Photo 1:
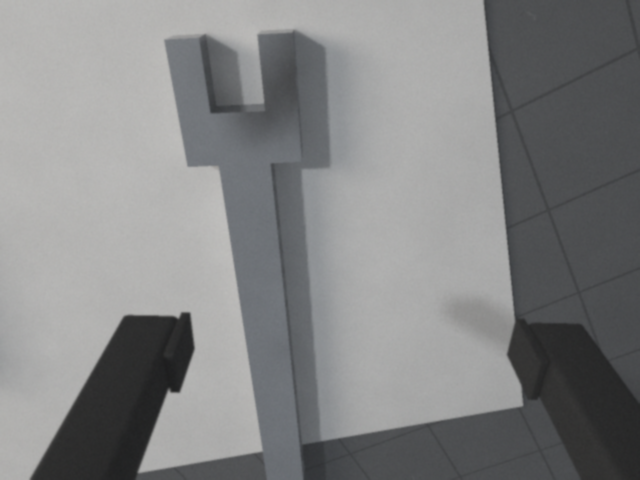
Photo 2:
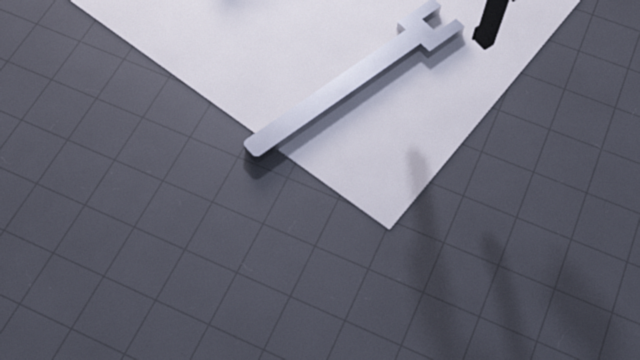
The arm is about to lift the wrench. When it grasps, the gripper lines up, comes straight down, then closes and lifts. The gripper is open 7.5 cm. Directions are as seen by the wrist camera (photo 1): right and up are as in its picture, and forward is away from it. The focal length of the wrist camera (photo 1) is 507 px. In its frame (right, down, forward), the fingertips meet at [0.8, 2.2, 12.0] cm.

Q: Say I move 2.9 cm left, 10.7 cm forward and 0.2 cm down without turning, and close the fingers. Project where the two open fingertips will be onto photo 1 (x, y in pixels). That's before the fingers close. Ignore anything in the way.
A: [188, 292] and [356, 296]

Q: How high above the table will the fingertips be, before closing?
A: 0.6 cm

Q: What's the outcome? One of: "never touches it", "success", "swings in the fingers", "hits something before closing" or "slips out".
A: success

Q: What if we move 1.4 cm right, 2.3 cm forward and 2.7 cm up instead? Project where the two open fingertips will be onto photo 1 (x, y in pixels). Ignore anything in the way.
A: [261, 221] and [527, 226]

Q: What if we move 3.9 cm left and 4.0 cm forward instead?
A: [101, 307] and [339, 312]

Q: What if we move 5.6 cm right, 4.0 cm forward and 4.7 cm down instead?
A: [401, 455] and [639, 460]

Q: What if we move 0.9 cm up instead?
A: [193, 293] and [510, 299]
